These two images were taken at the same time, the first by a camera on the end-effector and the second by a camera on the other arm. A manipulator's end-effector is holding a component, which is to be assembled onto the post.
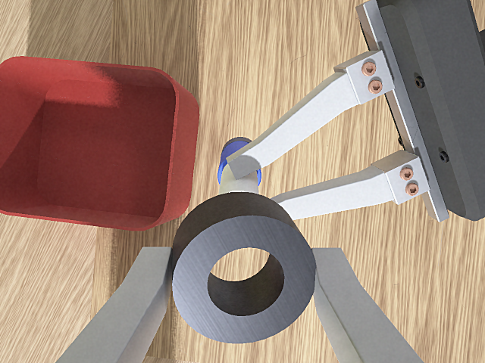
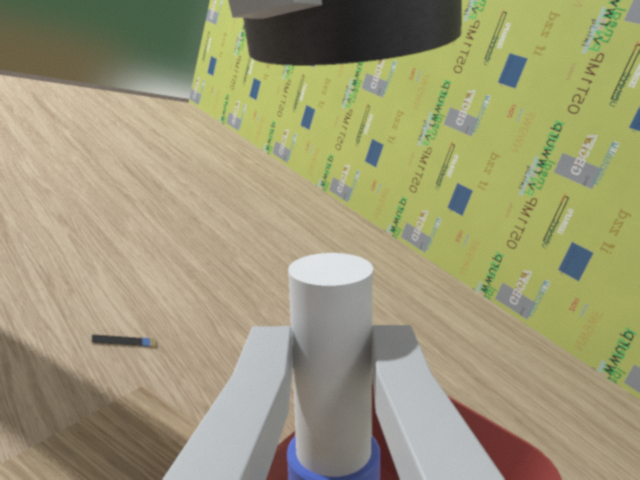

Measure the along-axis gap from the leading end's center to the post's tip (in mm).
47 mm

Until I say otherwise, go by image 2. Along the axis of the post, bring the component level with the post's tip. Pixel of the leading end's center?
x=353, y=272

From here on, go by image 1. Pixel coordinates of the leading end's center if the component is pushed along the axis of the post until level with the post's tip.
x=238, y=198

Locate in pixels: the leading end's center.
x=236, y=251

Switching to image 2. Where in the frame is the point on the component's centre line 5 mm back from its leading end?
x=351, y=14

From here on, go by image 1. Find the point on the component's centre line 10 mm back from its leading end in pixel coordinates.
x=241, y=267

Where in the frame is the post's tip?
x=238, y=211

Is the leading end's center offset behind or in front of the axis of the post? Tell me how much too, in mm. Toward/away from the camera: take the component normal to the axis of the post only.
In front, 6 mm

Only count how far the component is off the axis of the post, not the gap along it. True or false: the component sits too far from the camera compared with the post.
False

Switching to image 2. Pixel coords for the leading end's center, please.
x=353, y=42

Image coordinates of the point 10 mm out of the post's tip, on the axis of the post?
x=329, y=225

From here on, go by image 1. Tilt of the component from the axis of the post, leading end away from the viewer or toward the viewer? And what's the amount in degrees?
0°

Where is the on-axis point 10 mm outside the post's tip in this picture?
x=237, y=220

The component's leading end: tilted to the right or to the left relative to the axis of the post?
Left

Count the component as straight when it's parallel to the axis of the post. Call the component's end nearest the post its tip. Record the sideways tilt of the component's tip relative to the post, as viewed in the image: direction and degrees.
Left, 9°

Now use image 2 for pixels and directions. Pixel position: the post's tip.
x=330, y=268
